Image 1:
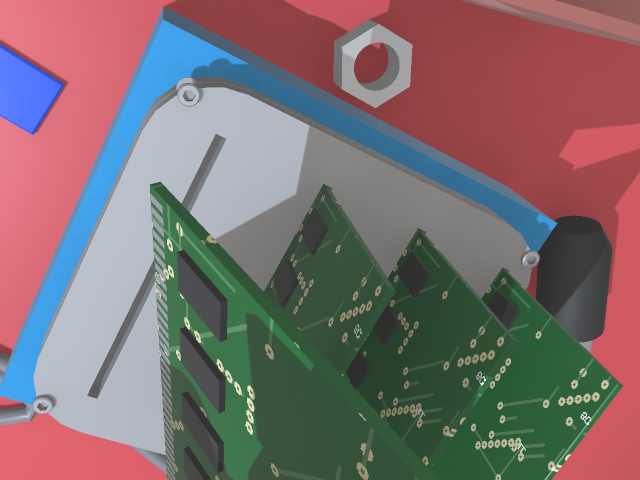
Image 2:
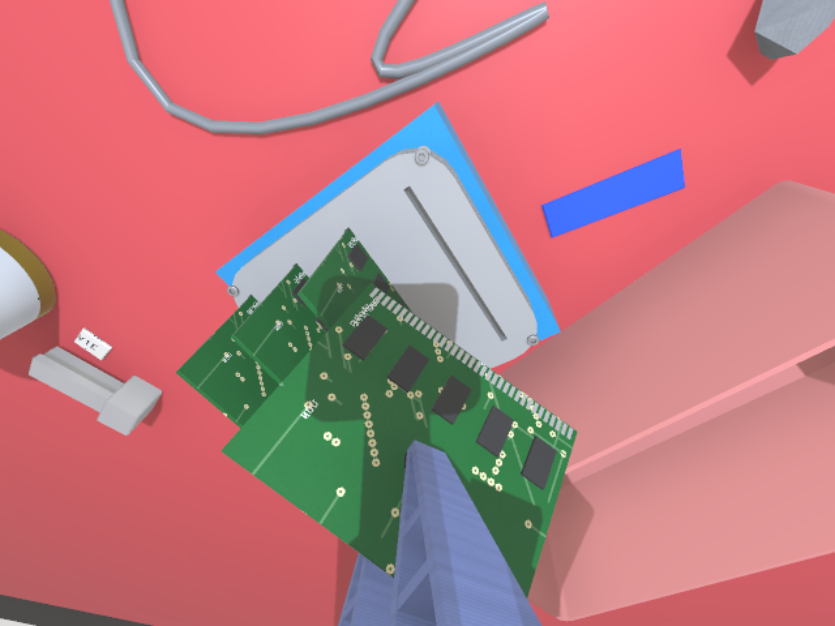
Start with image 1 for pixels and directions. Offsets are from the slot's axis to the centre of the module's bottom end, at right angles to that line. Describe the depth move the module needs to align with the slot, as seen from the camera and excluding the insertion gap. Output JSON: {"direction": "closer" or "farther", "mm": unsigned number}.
{"direction": "farther", "mm": 6.4}
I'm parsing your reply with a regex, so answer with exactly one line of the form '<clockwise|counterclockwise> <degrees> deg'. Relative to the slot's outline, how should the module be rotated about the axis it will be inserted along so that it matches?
clockwise 29 deg
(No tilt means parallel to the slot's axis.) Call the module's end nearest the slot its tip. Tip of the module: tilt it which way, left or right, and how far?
26° to the right
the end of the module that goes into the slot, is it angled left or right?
left
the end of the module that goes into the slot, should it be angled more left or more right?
right
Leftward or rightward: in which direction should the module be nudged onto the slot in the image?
Leftward
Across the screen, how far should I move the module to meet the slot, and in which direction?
2.6 mm to the left
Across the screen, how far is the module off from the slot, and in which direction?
2.6 mm to the right
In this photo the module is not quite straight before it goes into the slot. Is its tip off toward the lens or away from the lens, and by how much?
Toward the lens, 12°
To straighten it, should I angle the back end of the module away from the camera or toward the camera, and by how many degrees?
Toward the camera, 12 degrees
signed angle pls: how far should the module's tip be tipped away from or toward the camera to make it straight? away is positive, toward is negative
+12°
